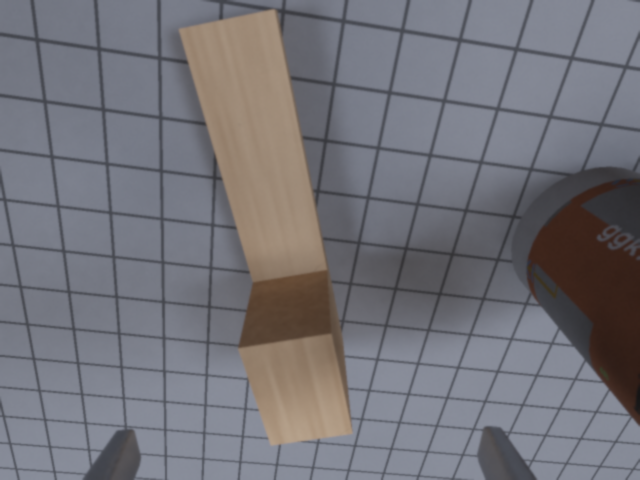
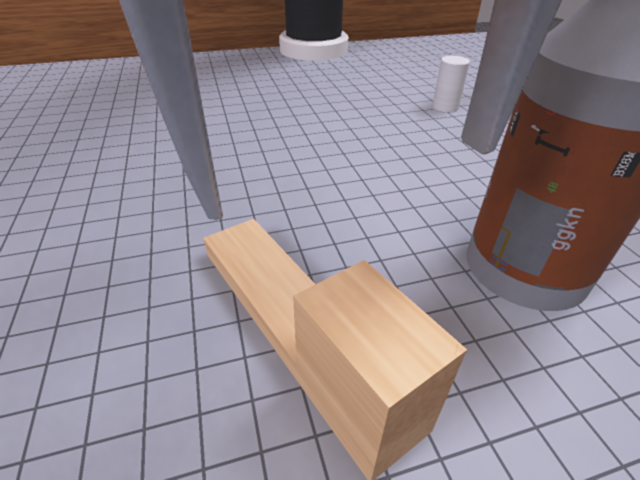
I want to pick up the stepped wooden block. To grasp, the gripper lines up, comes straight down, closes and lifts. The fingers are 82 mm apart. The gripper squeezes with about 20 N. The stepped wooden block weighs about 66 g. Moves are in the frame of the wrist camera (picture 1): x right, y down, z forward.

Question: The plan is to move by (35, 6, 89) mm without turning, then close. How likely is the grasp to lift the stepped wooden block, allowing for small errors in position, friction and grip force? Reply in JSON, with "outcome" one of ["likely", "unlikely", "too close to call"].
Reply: {"outcome": "unlikely"}

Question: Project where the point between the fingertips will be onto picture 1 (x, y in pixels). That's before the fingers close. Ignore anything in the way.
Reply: (393, 363)

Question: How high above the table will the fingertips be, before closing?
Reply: 15 mm

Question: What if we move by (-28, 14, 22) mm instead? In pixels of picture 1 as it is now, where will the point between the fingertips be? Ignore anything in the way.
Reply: (214, 456)

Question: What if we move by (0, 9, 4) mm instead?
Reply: (310, 469)

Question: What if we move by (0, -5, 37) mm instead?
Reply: (314, 372)
